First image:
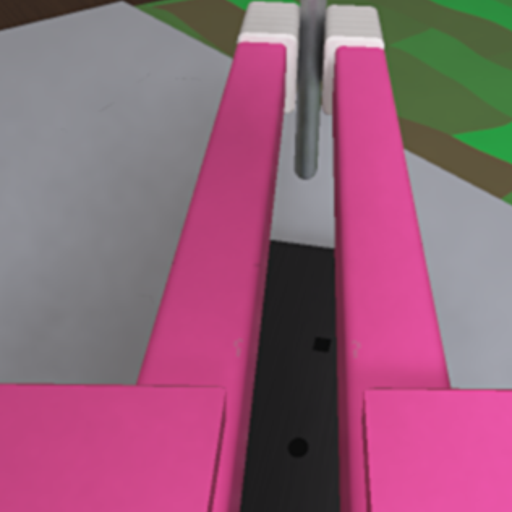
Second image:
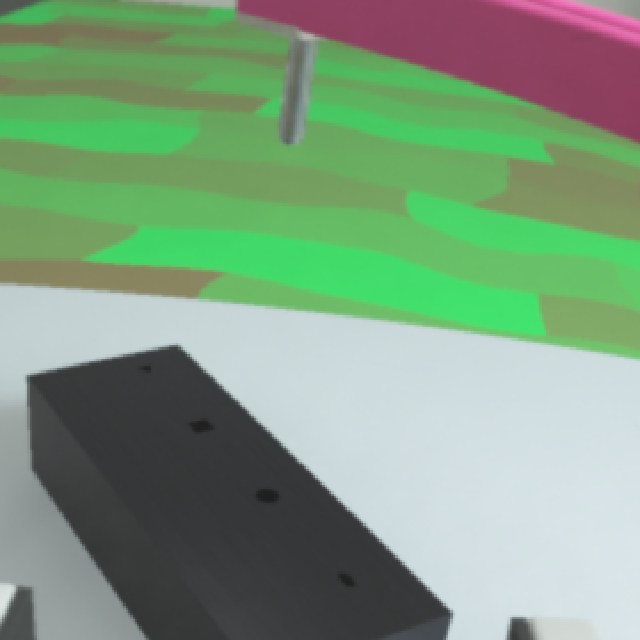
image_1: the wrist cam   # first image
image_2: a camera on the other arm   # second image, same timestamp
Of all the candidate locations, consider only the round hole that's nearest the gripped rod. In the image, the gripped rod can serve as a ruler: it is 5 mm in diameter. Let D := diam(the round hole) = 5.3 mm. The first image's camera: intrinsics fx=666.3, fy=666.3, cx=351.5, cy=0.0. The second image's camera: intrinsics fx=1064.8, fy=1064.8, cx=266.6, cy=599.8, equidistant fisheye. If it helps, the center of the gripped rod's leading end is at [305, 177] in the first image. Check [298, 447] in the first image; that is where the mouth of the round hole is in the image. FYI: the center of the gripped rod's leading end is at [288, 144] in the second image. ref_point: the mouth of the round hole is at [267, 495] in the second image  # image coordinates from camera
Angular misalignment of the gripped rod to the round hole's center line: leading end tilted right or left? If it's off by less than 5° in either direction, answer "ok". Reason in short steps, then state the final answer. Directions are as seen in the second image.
Leading end at [288, 144]
10 mm back along its center line: [296, 93]
If it were straight, that would be at [293, 93]
The difference has a component of 2.5 px right
At about 5.56 px/mm, that's 2.5 / 5.56 = 0.4 mm
Its upper end leans asin(0.4 / 10) = 2° that way, so its leading end points left
So: ok

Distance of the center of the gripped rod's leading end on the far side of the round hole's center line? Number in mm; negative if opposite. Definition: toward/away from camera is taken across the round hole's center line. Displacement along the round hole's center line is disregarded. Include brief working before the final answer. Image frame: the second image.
The second image: leading end at [288, 144], round hole at [267, 495]
The first image: leading end at [305, 177], round hole at [298, 447]
Let g be the gap along the axis, d the offset away from the second image's camera, and s the offset to the right in the second image
s ≈ -2.5 mm
In the second image it looks 65.4 mm out along the axis: 0.82 g + 0.57 d = 65.4
In the first image it looks 0.6 mm across the axis (right is positive): 0.71 d + 0.71 s = 0.6
Solving: g = 77.4 mm, d = 3.3 mm
So: 3.3
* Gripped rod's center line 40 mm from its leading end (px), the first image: [313, 7]
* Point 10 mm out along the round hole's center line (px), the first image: [298, 418]
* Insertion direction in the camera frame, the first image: [-0.04, 0.94, 0.35]
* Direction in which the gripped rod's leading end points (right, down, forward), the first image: [-0.06, 0.92, 0.38]
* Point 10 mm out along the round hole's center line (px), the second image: [271, 457]
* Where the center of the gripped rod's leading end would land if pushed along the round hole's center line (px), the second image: [256, 486]
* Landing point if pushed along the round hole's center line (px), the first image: [300, 431]
